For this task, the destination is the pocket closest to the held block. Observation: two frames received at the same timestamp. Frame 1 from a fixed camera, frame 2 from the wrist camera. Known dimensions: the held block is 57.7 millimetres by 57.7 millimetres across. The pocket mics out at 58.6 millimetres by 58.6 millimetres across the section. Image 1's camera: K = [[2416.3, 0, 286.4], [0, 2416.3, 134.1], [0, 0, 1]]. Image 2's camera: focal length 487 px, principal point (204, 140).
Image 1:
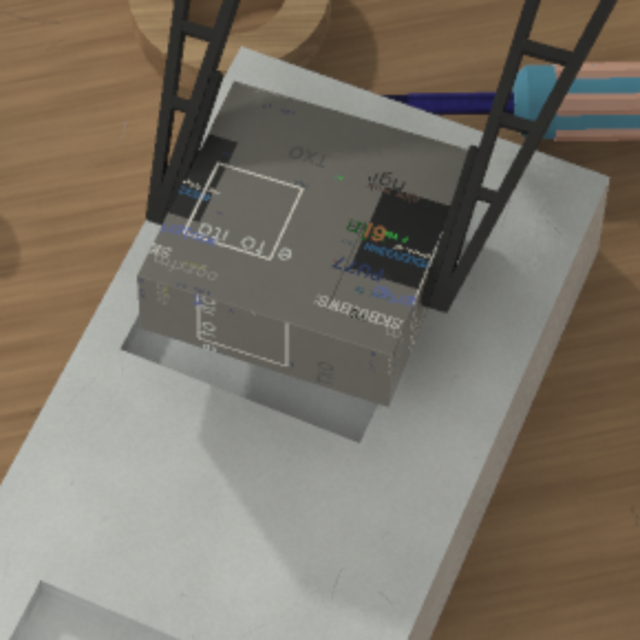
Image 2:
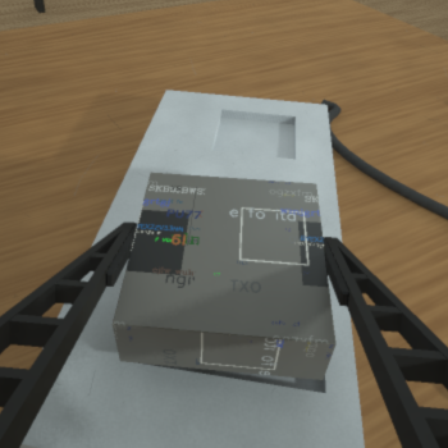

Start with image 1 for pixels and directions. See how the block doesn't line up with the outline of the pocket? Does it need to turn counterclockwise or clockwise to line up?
clockwise
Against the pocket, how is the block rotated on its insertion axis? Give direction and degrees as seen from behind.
Anticlockwise 3.9°
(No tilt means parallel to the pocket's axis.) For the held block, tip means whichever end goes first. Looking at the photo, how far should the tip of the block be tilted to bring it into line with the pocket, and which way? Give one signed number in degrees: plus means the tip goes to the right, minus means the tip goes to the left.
2.6°
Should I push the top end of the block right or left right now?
Left
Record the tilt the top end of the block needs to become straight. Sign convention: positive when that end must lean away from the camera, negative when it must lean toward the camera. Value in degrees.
-5.8°
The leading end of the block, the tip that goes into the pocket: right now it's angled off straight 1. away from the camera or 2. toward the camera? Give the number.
2
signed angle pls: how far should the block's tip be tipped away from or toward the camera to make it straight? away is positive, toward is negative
+5.8°
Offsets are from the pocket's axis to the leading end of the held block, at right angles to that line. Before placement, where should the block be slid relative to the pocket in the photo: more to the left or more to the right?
It should be slid more to the left.
